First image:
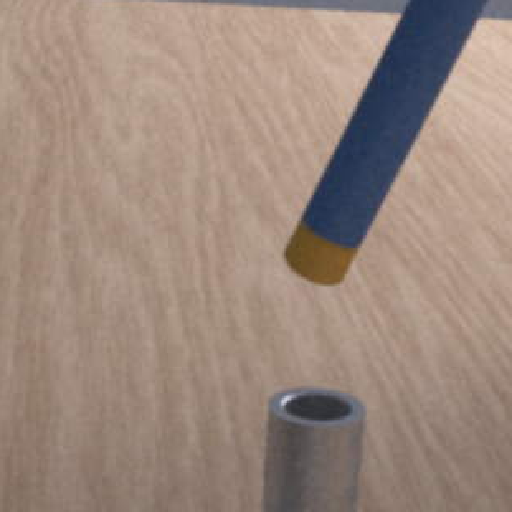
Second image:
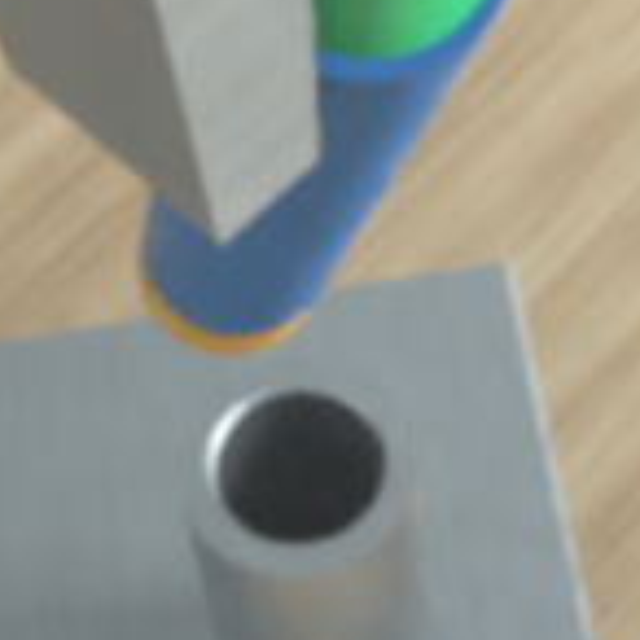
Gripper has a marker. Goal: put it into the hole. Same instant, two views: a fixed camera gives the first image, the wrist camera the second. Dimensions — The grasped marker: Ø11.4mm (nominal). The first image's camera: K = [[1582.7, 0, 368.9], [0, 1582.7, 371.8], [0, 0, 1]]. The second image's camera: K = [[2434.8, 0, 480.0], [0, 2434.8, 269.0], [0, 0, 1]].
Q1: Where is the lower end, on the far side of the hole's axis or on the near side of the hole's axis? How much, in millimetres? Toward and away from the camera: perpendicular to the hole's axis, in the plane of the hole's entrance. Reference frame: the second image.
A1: Far side, 1.9 mm
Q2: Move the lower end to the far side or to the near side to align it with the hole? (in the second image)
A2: Near side
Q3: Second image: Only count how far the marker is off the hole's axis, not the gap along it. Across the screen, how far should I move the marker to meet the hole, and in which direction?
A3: 2.5 mm to the right
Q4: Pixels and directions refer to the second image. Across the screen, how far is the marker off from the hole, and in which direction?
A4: 2.5 mm to the left
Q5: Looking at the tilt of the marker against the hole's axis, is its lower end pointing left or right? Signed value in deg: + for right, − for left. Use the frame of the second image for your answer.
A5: -6
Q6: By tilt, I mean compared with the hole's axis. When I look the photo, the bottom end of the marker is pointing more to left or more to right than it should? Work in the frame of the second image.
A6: left
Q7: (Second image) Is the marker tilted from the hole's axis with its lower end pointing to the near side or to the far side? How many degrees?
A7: Far side, 21°
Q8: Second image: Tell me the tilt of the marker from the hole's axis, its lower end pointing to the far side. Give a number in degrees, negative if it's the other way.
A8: +21
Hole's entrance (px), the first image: (317, 406)
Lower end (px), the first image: (310, 270)
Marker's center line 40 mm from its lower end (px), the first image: (414, 67)
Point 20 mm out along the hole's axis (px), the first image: (325, 301)
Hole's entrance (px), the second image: (297, 463)
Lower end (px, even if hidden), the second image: (227, 268)
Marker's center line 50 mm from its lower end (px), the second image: (307, 66)
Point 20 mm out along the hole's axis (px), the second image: (277, 332)
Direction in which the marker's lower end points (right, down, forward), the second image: [-0.17, 0.18, 0.97]
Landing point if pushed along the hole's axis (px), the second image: (259, 446)
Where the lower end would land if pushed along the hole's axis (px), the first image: (301, 407)
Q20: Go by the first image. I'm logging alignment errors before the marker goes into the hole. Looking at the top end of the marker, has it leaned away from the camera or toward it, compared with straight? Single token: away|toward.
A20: toward
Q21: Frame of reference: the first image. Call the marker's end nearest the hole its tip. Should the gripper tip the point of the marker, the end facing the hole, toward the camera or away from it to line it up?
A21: Toward the camera
